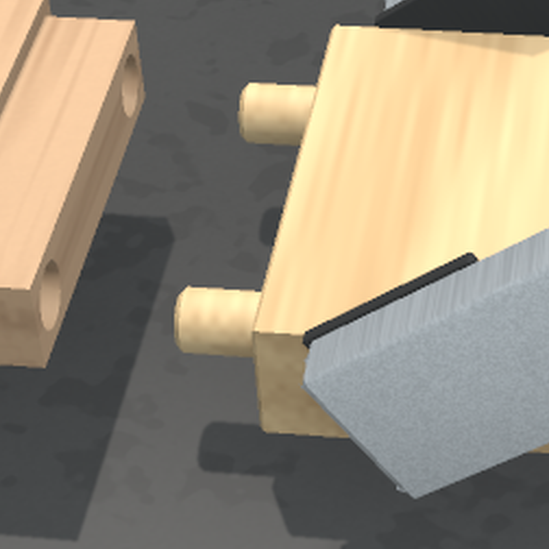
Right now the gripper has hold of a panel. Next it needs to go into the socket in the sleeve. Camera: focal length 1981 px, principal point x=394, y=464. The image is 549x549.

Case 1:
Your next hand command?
Move the panel 0.2 cm toward the top of the picture and 0.7 cm to the near side. Then push it straight in.

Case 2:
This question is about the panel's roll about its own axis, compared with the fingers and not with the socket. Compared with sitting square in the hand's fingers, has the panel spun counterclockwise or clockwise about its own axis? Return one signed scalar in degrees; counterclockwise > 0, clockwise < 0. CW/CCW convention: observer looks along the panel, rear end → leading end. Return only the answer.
0

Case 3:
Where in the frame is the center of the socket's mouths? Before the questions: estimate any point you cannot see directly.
x=92, y=184

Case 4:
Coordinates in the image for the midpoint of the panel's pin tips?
x=213, y=210

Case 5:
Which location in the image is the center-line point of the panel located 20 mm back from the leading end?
x=401, y=221

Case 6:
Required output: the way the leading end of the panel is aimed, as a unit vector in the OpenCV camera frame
[-0.99, -0.08, 0.10]

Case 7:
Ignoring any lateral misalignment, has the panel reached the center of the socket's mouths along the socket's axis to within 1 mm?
no

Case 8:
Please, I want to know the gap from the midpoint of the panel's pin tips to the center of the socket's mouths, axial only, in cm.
1.1

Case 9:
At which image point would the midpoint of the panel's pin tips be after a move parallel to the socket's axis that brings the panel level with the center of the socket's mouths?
x=109, y=203
